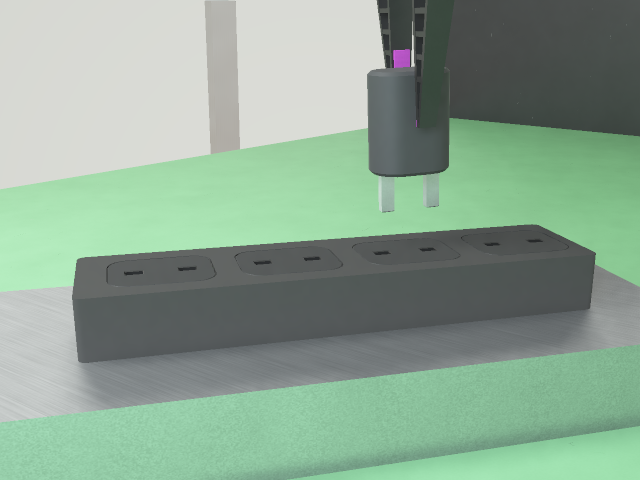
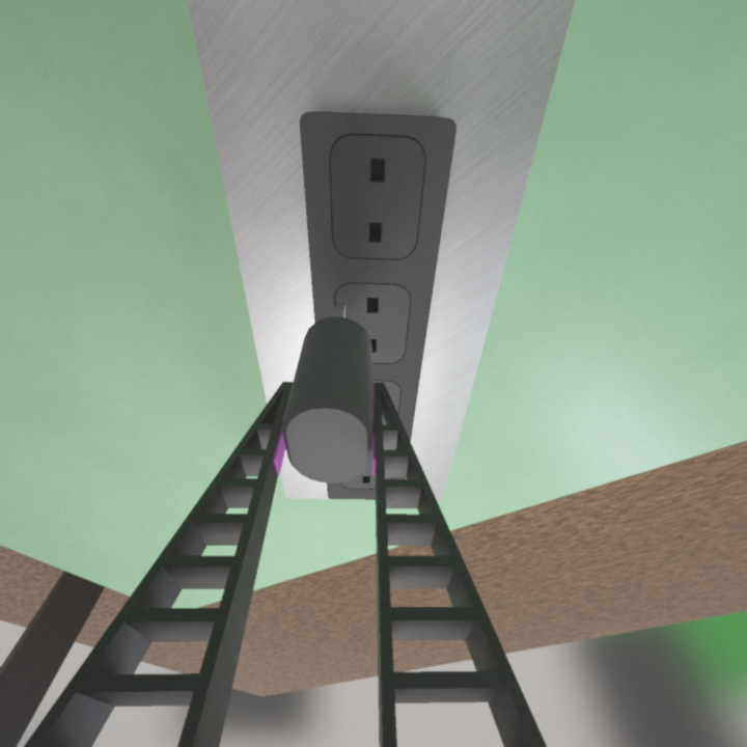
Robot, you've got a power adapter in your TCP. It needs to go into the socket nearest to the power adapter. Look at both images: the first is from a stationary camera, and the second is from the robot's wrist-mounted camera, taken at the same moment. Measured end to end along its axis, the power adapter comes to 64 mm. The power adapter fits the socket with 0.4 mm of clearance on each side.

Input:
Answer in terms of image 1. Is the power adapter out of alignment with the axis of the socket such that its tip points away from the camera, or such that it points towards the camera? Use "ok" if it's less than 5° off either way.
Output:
ok
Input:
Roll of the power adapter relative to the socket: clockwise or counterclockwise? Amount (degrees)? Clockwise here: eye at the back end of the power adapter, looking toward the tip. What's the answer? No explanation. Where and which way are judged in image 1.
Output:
1° counterclockwise
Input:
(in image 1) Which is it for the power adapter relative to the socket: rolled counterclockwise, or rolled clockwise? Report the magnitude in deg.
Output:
1° counterclockwise
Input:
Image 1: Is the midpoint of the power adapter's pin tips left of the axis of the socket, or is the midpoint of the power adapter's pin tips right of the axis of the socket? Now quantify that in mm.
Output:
1.0 mm right
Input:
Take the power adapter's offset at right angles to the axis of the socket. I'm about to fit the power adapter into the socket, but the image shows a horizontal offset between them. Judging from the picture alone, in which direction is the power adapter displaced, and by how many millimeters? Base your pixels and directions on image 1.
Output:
Right, 1.0 mm.
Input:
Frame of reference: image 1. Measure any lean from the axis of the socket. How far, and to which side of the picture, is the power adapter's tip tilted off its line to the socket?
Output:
2° to the right
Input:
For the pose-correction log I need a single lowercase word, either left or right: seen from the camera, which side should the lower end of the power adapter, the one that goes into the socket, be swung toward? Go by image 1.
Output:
left
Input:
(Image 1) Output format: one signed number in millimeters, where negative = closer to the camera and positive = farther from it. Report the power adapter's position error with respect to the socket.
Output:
14.8
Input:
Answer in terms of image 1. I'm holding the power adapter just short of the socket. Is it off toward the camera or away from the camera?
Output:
It's off away from the camera.
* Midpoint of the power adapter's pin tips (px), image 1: (409, 208)
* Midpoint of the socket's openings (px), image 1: (405, 250)
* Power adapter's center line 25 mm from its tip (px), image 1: (408, 155)
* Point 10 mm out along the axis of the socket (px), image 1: (406, 229)
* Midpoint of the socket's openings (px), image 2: (371, 326)
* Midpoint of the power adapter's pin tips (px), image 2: (341, 331)
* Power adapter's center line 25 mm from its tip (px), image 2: (337, 367)
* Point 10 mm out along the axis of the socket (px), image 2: (371, 337)
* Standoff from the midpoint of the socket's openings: 16.0 mm
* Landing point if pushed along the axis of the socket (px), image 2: (343, 313)
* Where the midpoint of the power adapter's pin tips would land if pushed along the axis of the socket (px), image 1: (407, 241)
